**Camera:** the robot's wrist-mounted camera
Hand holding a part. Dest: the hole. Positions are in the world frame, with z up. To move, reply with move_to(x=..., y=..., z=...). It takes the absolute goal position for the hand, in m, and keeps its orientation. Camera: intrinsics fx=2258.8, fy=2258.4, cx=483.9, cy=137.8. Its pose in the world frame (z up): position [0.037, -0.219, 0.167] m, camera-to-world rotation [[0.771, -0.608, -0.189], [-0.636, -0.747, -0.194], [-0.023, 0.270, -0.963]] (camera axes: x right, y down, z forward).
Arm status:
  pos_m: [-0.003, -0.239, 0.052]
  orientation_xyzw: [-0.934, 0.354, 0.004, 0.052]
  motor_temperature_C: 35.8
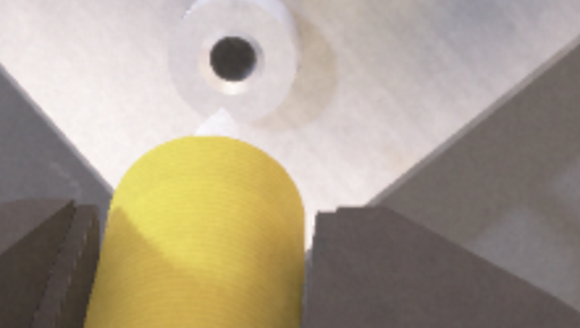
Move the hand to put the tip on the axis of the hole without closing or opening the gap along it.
move_to(x=-0.003, y=-0.238, z=0.052)
